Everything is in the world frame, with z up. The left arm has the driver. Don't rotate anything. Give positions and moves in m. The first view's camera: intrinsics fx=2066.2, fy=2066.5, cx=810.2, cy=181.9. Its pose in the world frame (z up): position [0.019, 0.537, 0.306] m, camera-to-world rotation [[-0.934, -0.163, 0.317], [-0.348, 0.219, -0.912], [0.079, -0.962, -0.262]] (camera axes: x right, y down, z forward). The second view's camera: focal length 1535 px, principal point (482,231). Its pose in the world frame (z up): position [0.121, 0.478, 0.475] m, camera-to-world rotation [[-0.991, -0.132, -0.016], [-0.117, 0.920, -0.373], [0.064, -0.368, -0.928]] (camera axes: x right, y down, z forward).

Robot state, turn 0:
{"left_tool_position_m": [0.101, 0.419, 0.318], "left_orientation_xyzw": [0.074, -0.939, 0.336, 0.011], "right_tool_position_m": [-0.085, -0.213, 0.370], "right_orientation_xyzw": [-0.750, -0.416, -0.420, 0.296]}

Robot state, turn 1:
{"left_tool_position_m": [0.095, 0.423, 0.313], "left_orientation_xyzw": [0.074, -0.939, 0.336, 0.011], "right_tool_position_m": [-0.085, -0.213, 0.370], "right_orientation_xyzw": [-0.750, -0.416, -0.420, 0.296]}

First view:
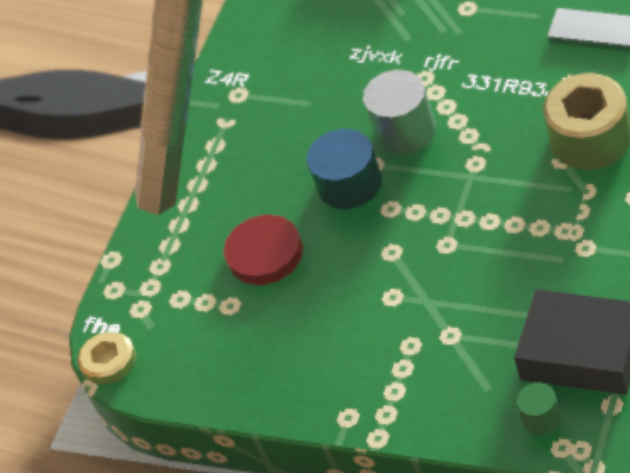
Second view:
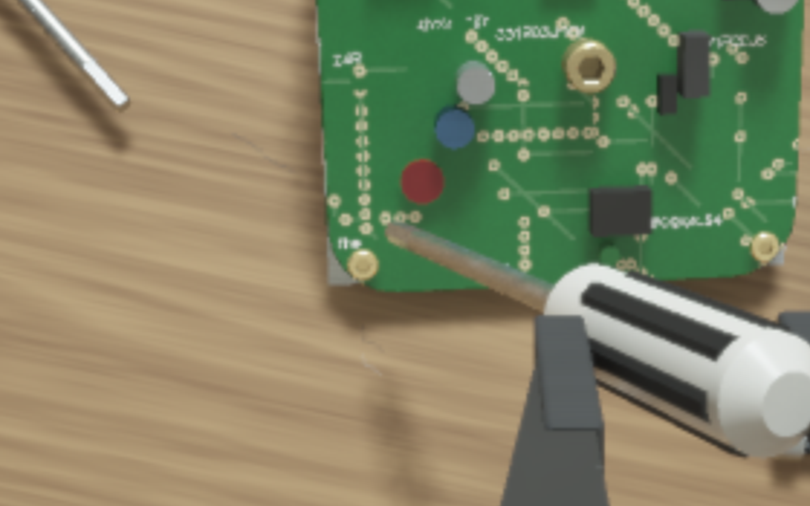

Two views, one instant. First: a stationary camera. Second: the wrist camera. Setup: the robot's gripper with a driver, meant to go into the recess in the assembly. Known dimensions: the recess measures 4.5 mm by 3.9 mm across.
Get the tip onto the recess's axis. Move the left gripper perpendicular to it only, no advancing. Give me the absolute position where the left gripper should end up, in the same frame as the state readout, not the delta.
[0.067, 0.399, 0.327]
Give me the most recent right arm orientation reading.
[-0.750, -0.416, -0.420, 0.296]
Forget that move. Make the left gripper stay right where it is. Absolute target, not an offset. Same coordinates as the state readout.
[0.095, 0.423, 0.313]
